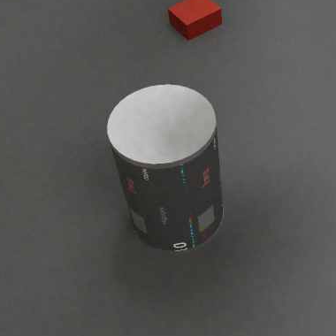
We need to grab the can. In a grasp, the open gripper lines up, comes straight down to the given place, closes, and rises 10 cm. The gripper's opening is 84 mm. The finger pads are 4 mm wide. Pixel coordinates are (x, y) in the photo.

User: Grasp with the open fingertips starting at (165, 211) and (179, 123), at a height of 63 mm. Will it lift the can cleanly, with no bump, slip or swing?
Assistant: Yes.
